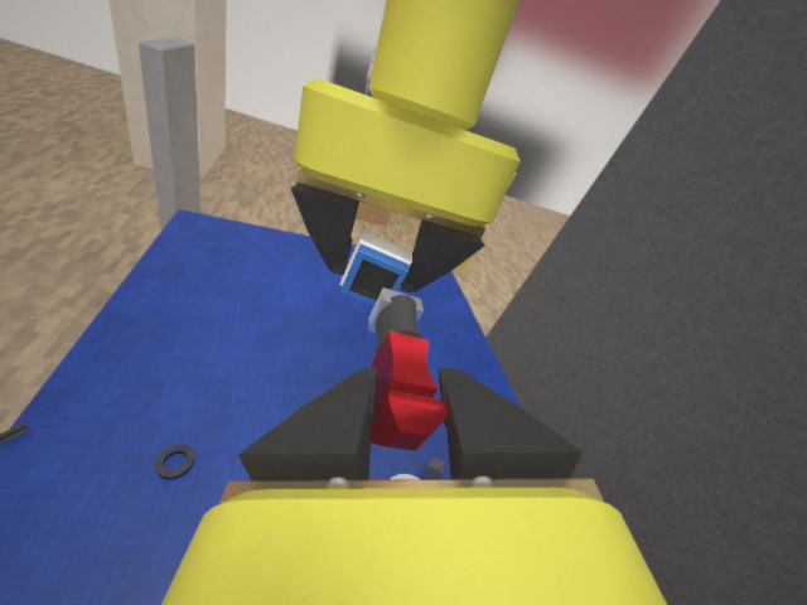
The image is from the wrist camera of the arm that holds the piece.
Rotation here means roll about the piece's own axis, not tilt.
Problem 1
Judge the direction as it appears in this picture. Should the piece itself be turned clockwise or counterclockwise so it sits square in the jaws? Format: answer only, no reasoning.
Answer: Counterclockwise
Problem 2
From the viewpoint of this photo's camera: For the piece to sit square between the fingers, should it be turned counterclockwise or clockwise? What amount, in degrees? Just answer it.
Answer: 24.2° counterclockwise
